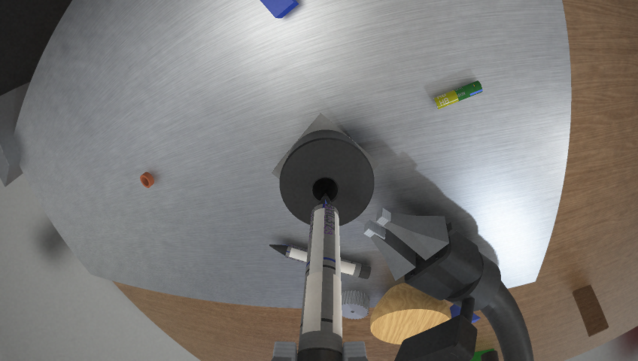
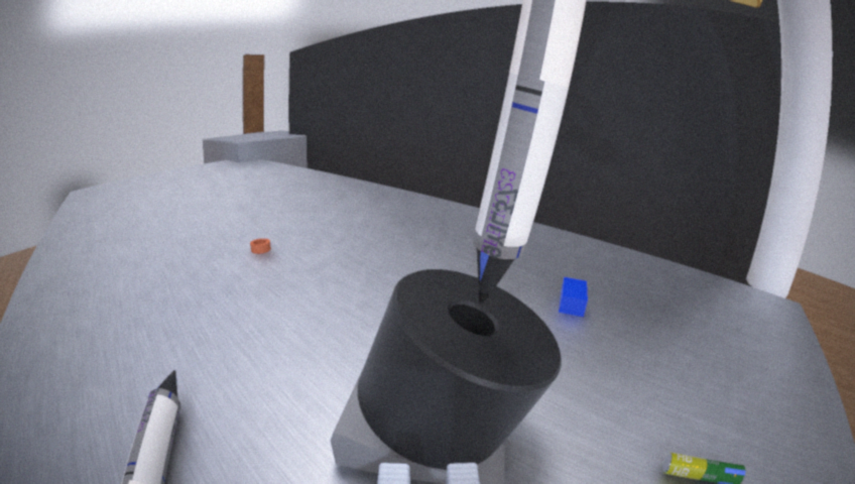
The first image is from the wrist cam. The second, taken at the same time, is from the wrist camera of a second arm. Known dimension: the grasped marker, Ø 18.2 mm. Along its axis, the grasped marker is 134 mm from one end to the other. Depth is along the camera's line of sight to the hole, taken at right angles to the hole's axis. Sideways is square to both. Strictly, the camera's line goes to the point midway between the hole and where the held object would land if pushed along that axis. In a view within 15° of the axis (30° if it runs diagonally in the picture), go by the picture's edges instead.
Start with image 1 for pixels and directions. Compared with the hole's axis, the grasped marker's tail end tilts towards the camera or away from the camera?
away
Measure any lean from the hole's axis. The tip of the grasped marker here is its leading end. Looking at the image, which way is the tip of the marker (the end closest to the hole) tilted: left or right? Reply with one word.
right
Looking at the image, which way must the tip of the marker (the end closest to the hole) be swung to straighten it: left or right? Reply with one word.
left
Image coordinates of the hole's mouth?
(325, 190)
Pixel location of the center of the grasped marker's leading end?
(325, 194)
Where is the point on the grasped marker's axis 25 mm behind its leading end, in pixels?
(324, 214)
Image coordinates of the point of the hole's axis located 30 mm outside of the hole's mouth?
(326, 205)
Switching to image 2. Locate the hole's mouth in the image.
(473, 317)
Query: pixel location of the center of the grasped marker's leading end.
(481, 302)
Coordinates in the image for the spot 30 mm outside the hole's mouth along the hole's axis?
(508, 251)
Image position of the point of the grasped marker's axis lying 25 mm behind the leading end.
(498, 245)
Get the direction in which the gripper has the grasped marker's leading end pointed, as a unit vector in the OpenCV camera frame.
[-0.16, 0.87, 0.46]
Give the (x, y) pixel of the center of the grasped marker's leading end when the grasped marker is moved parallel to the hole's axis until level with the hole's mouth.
(473, 317)
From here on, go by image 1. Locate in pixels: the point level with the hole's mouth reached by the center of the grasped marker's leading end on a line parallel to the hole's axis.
(325, 191)
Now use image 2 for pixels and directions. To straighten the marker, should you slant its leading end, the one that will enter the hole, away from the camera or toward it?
toward
